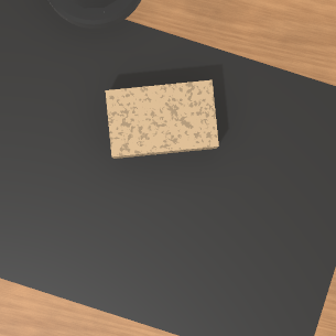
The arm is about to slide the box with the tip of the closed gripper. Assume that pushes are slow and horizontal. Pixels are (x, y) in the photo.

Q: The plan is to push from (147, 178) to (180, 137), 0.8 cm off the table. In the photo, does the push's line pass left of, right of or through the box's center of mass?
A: Right of it

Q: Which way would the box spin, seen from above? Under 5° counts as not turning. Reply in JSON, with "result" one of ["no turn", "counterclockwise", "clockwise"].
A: {"result": "counterclockwise"}
